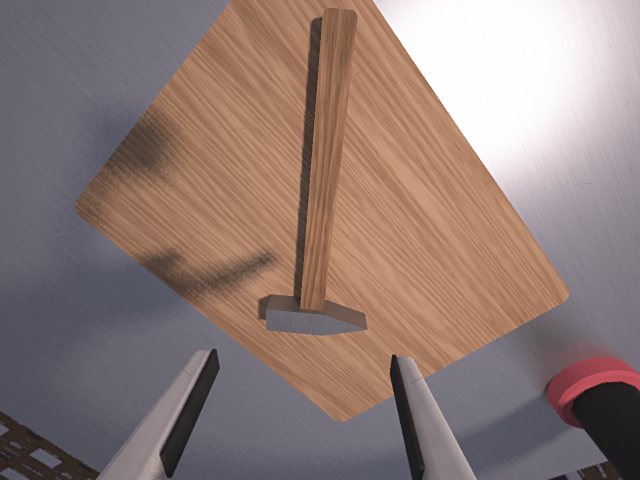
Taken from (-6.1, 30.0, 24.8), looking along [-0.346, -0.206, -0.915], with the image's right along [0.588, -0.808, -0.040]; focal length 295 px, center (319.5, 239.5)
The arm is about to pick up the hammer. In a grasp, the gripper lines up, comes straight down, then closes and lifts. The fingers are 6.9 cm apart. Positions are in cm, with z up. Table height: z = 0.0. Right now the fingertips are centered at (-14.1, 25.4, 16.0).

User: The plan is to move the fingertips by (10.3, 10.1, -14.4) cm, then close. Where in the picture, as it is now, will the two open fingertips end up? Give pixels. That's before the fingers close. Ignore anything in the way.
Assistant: (234, 25) and (339, 24)

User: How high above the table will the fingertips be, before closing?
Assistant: 1.6 cm

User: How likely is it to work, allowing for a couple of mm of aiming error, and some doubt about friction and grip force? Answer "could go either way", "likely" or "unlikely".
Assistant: unlikely
